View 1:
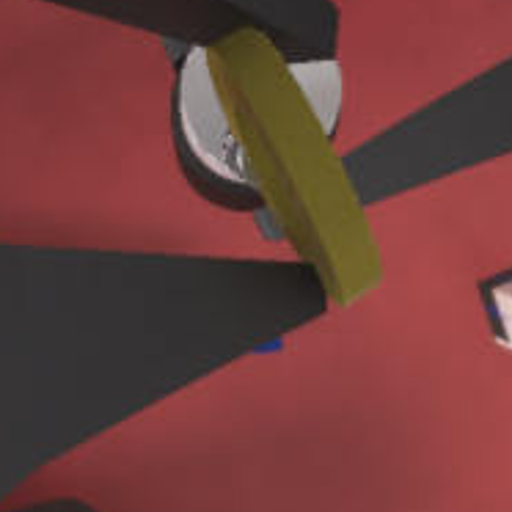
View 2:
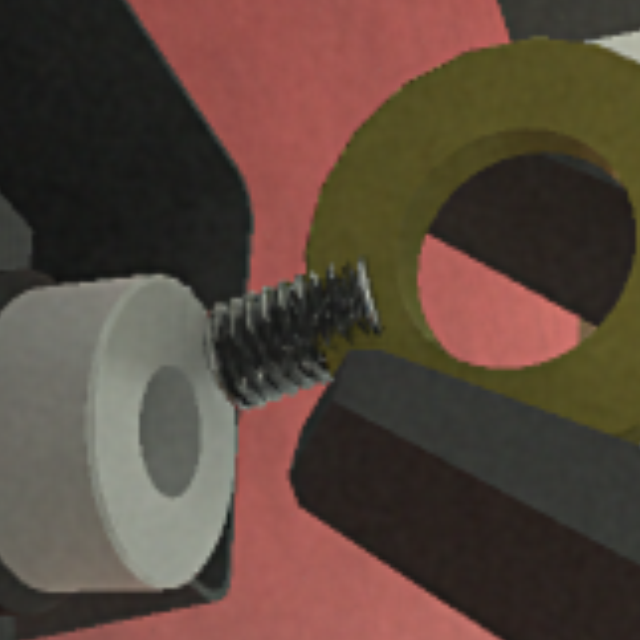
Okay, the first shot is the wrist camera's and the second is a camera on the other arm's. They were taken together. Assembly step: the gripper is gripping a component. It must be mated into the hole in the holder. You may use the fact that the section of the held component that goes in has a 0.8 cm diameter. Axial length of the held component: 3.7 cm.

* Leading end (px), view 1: (251, 145)
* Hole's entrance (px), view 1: (261, 89)
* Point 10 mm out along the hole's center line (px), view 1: (267, 73)
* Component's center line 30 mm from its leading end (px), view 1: (307, 177)
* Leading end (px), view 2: (227, 360)
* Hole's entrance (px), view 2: (171, 431)
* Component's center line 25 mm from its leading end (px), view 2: (560, 242)
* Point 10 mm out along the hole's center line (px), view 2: (304, 423)
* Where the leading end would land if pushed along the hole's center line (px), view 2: (204, 362)
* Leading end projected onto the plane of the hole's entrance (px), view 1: (250, 147)

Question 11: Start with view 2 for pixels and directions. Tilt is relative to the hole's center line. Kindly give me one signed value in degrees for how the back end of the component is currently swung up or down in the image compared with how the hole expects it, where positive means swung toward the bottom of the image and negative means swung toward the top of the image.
-15.3°

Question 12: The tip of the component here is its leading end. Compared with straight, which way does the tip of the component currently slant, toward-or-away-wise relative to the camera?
Toward the camera

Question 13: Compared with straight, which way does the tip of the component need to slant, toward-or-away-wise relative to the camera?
Away from the camera

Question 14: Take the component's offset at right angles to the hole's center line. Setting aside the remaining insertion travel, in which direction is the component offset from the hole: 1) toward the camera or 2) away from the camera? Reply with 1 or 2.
2

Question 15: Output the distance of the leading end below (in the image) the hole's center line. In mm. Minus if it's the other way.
-4.6
